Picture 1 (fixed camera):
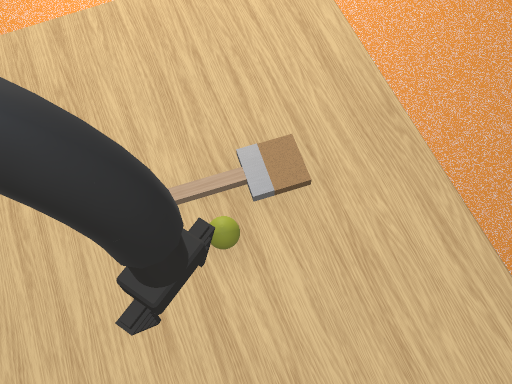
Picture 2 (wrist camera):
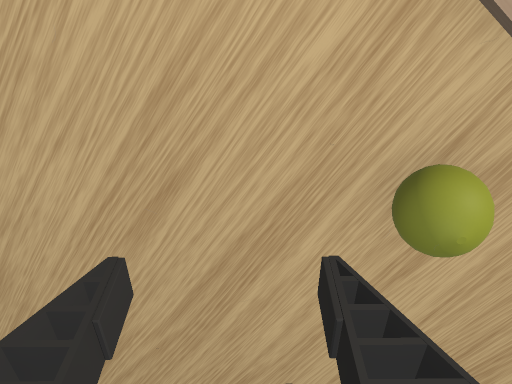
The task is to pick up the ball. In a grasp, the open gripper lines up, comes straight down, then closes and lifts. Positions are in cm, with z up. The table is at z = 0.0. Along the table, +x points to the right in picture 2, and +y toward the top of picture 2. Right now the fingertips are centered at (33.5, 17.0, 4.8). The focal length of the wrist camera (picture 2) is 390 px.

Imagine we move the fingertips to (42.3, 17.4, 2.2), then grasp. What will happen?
It's held firmly, and lifts cleanly.

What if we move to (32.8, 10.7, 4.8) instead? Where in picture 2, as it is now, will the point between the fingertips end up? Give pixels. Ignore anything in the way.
(214, 382)

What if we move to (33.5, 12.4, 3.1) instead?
(231, 323)
